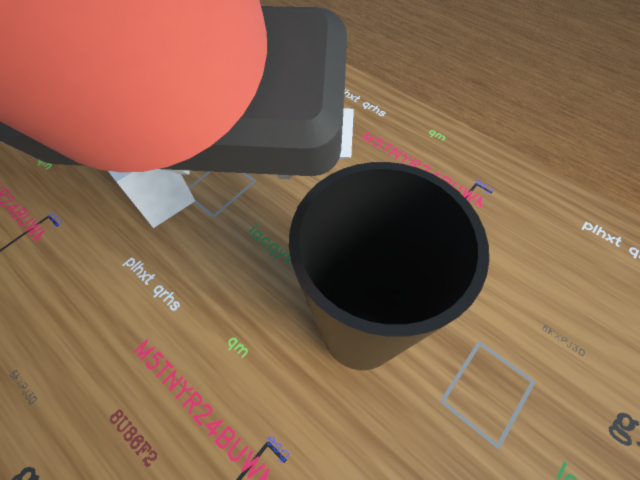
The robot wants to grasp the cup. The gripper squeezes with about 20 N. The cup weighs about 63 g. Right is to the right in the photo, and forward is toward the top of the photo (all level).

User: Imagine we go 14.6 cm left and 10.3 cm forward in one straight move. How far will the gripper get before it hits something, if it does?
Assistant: All the way
